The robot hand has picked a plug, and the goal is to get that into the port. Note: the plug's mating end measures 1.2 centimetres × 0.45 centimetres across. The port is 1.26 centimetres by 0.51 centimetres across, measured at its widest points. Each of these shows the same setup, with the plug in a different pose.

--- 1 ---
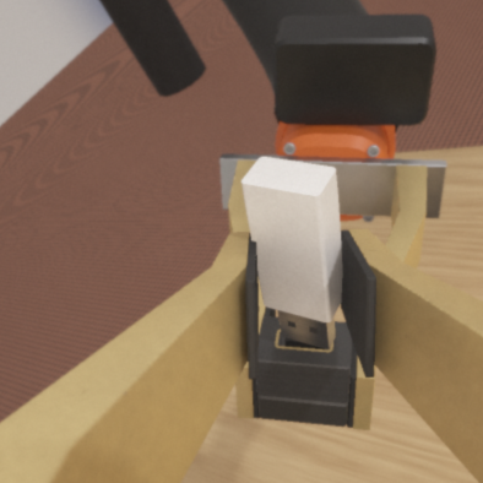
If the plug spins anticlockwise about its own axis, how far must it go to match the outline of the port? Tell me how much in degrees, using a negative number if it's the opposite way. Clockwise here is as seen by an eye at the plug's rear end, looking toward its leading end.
17.8
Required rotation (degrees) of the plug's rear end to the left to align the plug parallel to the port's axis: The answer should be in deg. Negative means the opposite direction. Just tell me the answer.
-4.8
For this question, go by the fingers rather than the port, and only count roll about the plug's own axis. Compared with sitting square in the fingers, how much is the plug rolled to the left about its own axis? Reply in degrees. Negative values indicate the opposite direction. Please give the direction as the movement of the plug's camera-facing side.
26.3
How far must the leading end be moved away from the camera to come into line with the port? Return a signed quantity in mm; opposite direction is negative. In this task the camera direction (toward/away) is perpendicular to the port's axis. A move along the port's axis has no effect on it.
2.9
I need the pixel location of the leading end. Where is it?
(308, 336)
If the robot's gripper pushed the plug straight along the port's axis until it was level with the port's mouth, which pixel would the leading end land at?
(308, 349)

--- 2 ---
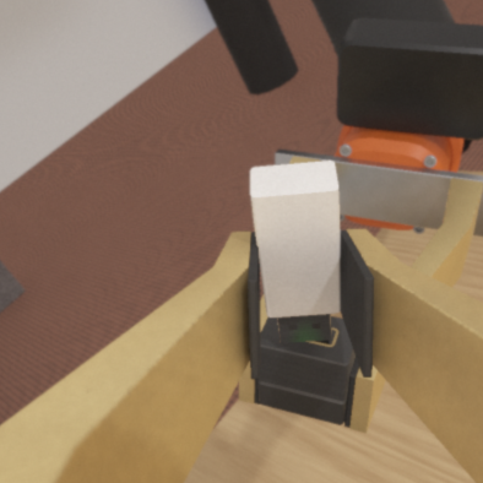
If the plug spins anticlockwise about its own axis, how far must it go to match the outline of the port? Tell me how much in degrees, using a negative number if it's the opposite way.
-18.9
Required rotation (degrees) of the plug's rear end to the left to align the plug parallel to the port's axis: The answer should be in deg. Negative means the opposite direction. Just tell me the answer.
-3.4
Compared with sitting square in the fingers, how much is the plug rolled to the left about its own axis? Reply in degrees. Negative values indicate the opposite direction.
-0.2
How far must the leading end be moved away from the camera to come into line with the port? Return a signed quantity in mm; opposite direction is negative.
4.1
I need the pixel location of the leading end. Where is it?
(305, 334)
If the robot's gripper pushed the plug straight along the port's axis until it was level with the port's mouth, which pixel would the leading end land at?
(305, 344)

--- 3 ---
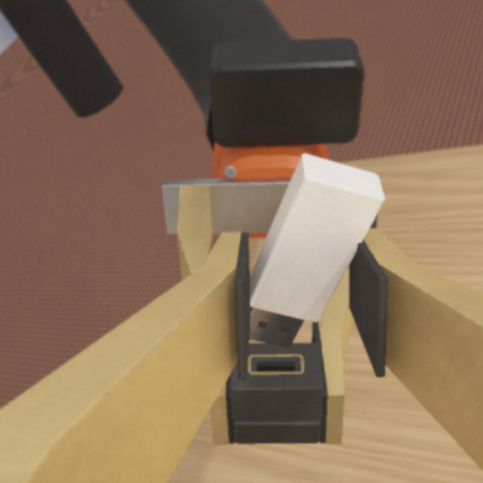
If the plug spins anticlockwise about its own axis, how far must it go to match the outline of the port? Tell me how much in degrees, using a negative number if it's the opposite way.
-0.5
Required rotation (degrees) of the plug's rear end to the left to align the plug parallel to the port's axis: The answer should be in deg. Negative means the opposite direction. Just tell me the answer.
19.7
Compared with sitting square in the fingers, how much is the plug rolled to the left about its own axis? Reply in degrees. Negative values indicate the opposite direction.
0.1
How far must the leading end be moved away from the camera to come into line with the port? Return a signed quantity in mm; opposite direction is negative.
3.4
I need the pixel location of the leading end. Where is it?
(265, 336)
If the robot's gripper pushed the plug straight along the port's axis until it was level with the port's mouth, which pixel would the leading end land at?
(266, 375)

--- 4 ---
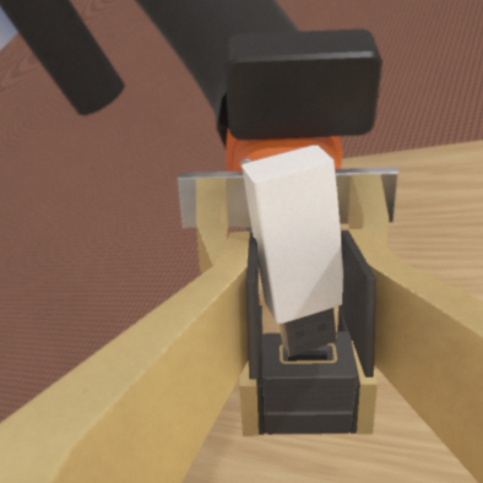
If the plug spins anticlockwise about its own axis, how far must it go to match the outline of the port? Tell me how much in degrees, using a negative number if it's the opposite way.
-17.5
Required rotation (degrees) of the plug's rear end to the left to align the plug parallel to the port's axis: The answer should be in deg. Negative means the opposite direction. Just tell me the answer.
-7.0
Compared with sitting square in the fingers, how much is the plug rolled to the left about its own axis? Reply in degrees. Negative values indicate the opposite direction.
-17.2
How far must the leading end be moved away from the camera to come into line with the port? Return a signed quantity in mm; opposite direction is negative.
5.9
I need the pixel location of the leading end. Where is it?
(309, 343)
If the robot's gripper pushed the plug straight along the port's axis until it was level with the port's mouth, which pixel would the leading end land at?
(308, 372)
